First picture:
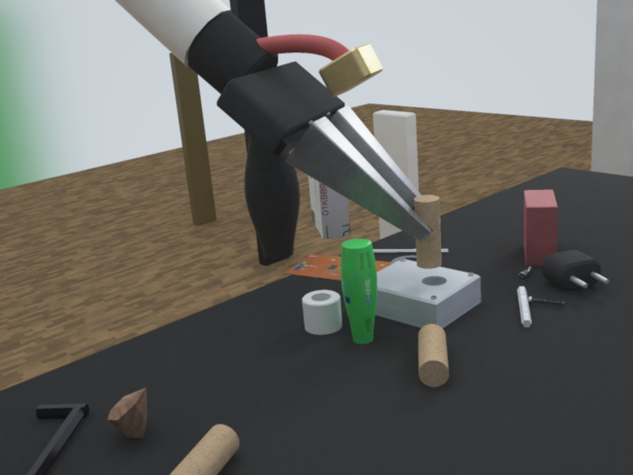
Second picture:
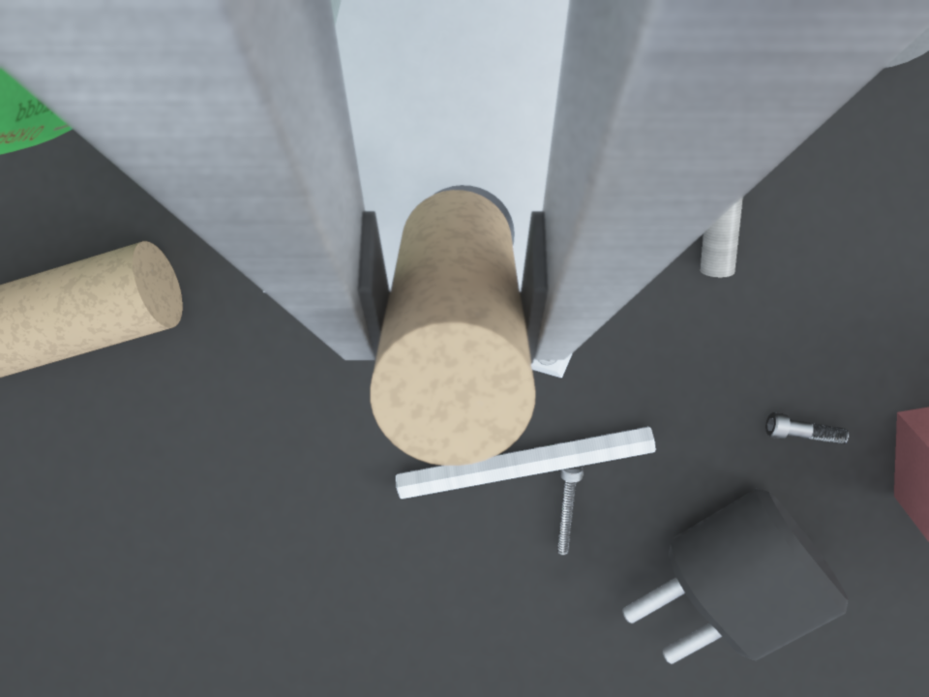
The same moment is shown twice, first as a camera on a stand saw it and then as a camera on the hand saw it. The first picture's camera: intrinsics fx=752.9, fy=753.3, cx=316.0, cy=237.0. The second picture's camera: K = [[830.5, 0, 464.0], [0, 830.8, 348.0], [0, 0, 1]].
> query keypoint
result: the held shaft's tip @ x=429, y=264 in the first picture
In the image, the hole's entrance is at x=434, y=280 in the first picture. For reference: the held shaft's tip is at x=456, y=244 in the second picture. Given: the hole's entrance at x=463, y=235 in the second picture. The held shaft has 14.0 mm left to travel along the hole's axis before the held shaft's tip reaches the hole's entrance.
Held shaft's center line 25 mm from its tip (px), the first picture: x=427, y=234
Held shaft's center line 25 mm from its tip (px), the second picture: x=455, y=300
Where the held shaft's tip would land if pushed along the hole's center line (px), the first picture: x=429, y=280
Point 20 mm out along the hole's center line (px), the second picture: x=463, y=274
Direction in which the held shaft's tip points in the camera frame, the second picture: [0.00, -0.45, 0.89]

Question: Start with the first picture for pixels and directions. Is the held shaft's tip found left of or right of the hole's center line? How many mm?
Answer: 3.5 mm left
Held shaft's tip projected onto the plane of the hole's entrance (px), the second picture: x=457, y=219

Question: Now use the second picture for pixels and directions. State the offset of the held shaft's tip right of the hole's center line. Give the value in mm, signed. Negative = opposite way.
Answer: -1.2

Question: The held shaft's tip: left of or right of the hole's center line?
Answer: Left
